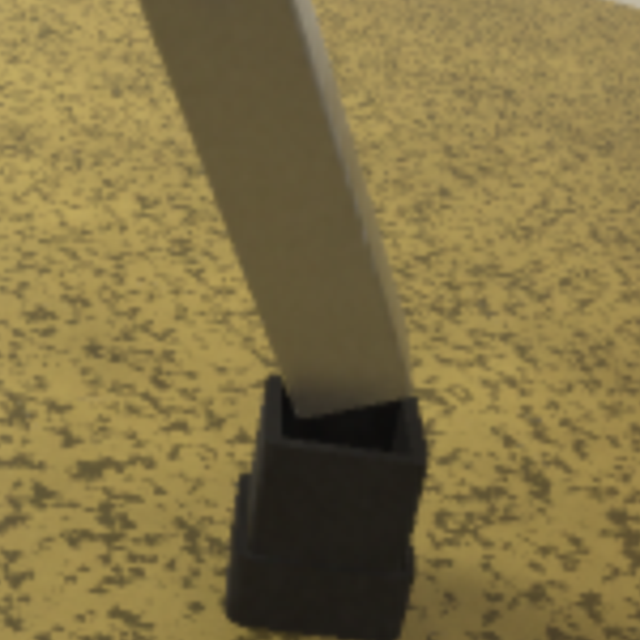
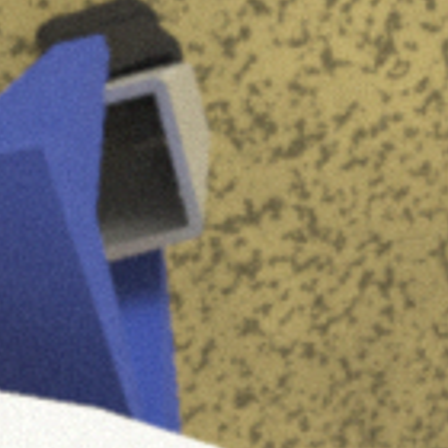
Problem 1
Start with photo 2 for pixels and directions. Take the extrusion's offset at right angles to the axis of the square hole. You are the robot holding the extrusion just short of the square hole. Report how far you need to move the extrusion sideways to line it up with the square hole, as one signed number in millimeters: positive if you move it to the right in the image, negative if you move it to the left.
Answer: -2.7 mm
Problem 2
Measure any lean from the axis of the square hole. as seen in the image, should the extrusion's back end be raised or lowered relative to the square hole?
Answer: it should be lowered.
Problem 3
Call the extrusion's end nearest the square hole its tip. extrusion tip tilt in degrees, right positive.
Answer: 22
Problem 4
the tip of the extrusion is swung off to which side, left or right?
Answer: right
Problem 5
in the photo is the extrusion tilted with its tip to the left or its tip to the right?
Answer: right
